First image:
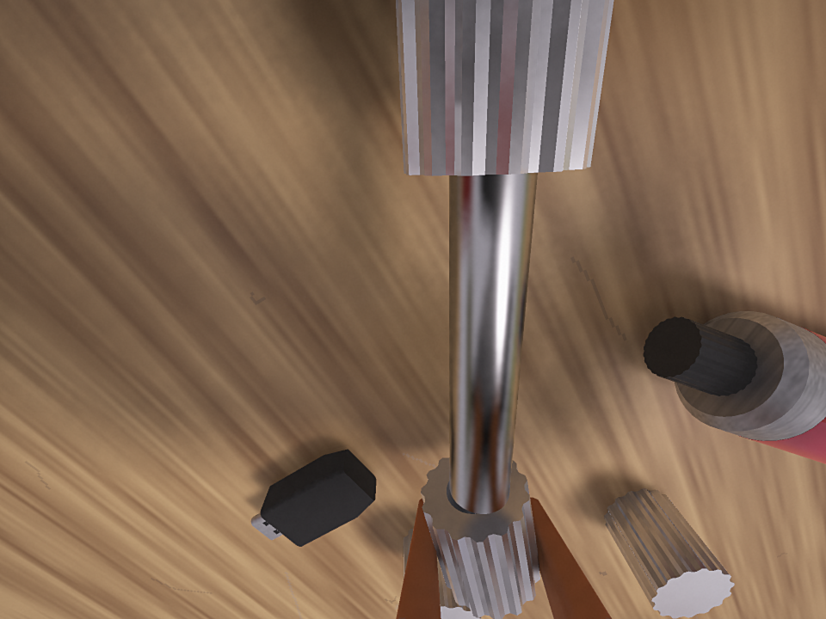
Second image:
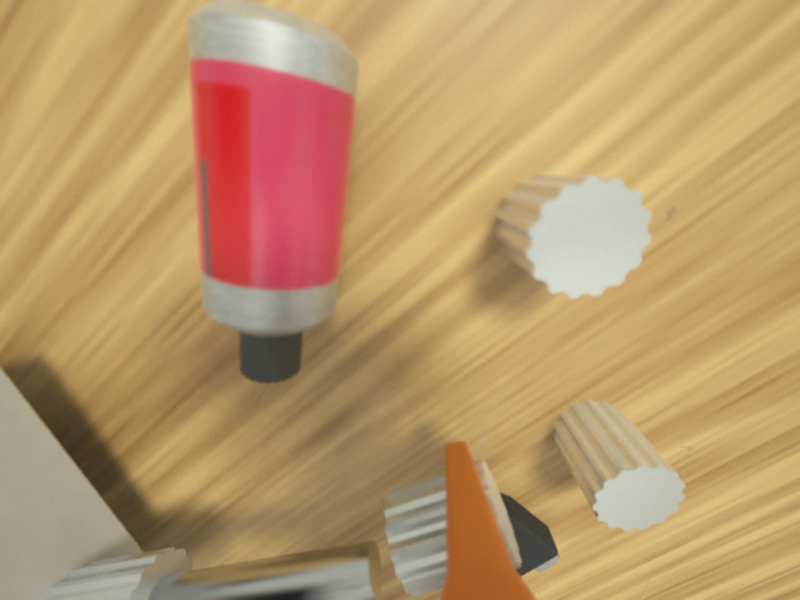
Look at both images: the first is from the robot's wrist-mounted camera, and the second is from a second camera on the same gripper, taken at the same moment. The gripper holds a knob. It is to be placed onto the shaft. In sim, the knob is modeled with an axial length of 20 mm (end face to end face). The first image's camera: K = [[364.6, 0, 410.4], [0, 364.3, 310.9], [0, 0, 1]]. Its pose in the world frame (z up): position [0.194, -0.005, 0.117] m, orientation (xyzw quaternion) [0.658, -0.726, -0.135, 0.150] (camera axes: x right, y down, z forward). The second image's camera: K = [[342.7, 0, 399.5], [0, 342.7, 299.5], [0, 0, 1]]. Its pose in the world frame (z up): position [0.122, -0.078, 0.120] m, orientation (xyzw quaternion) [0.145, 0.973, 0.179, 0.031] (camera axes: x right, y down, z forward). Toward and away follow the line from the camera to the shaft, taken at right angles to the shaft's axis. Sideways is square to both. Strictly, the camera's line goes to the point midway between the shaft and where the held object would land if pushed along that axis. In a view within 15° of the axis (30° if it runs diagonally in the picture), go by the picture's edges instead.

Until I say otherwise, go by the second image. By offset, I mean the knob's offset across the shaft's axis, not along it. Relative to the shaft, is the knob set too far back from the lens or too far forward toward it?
Too far back from the lens, 2.4 mm.

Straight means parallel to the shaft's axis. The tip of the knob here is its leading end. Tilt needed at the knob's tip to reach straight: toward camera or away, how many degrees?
Toward, 8.8°

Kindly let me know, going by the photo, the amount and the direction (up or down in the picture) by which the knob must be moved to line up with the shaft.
Down, 3.9 mm

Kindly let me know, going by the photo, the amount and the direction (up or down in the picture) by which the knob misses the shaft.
Up, 3.9 mm
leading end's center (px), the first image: [473, 488]
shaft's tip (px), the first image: [479, 487]
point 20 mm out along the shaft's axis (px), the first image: [475, 572]
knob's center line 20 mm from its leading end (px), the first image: [490, 563]
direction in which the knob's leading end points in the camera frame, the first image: [-0.22, -0.89, -0.39]
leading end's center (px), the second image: [403, 538]
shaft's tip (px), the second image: [375, 568]
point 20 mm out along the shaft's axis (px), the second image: [480, 551]
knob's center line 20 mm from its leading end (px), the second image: [499, 508]
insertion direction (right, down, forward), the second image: [-0.97, 0.23, 0.10]
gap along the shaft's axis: 5.6 mm
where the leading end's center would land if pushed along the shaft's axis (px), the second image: [376, 542]
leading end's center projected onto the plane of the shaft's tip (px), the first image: [474, 463]
